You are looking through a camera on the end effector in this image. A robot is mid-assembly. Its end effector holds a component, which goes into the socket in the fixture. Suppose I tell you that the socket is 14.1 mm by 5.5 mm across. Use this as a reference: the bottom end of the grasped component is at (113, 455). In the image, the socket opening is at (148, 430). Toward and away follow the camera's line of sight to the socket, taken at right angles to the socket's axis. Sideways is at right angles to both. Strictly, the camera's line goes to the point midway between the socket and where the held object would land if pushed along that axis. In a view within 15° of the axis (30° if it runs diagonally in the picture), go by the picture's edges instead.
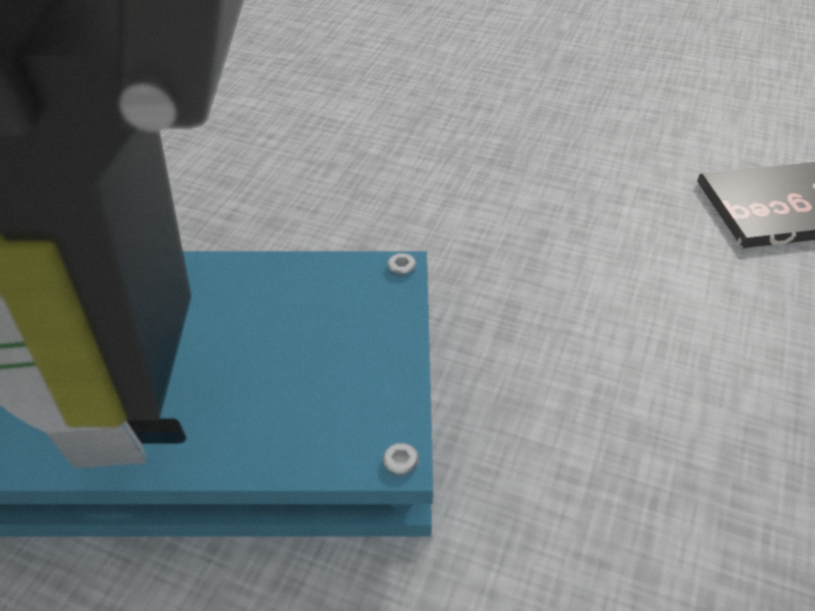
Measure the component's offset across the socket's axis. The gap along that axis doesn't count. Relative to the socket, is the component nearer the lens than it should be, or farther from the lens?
Nearer
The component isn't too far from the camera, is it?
No, it isn't.
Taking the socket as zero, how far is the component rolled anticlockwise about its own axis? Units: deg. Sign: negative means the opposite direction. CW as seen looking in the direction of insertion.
0
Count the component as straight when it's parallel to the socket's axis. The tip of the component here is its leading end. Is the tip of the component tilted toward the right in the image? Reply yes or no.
yes
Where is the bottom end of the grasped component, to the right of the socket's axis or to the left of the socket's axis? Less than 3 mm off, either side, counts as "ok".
left
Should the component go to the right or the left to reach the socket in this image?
The right
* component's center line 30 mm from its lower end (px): (28, 339)
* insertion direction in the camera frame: [0.00, 0.70, 0.71]
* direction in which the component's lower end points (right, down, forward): [0.13, 0.67, 0.73]
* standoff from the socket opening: 5.3 mm
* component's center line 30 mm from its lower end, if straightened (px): (58, 333)
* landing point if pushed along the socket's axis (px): (121, 472)
